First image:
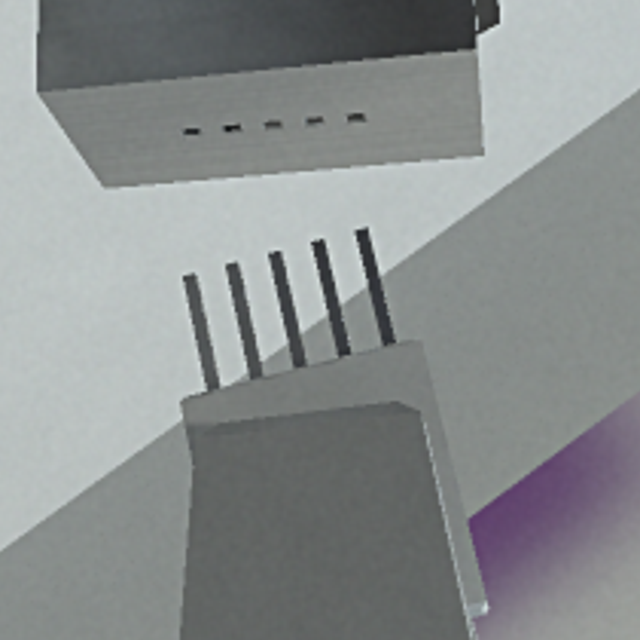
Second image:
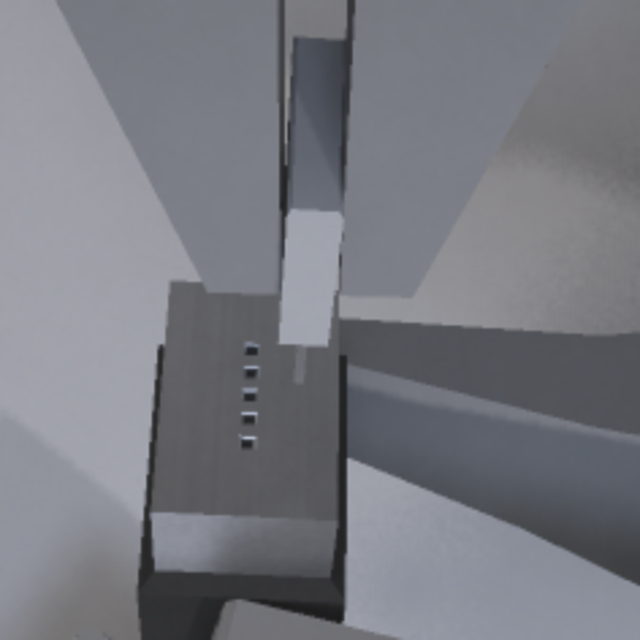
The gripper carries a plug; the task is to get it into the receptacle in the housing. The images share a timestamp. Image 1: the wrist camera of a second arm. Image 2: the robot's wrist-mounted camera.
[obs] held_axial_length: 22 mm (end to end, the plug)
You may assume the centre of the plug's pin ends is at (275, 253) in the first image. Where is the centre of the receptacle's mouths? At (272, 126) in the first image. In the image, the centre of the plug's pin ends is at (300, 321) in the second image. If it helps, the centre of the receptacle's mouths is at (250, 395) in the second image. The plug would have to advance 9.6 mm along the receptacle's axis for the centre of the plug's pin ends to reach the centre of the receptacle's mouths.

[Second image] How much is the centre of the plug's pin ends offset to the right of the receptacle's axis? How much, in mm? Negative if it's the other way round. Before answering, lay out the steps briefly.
Tip at (300, 321), receptacle at (250, 395)
Gap along the axis ≈ 9.6 mm
Pushed straight in, it lands at (294, 402)
Its miss has a component of 44.8 px right
Scale that way ≈ 11.83 px/mm
Offset = 44.8 / 11.83 = 3.8 mm
=> +3.8
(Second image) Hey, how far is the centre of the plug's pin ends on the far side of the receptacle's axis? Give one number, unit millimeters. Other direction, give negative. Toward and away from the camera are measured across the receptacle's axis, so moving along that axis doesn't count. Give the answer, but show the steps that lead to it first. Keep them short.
The second image: tip at (300, 321), receptacle at (250, 395)
The first image: tip at (275, 253), receptacle at (272, 126)
Let g be the gap along the axis, d the offset away from the second image's camera, and s the offset to the right in the second image
s ≈ 3.8 mm
In the second image it looks 5.8 mm out along the axis: 0.65 g + 0.76 d - 0.02 s = 5.8
In the first image it looks 7.2 mm out along the axis: 0.91 g + 0.05 d - 0.41 s = 7.2
Solving: g = 9.7 mm, d = -0.5 mm
=> -0.5
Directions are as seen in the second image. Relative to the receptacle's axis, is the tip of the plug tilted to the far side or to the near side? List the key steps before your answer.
If it were straight, the plug would be seen about 44° from end-on
It's seen about 33° from end-on
Its tail end leans 44 - 33 = 11° to the near side, so its tip points to the far side
=> far side
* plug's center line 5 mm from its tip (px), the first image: (293, 335)
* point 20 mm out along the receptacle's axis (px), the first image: (279, 447)
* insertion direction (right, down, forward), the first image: [-0.02, -0.97, 0.23]
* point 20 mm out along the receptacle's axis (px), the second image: (255, 208)
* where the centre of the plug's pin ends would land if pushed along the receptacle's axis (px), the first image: (271, 98)
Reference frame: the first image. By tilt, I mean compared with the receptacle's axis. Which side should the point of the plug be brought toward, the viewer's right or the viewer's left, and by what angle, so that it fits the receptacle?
The viewer's right, 11°
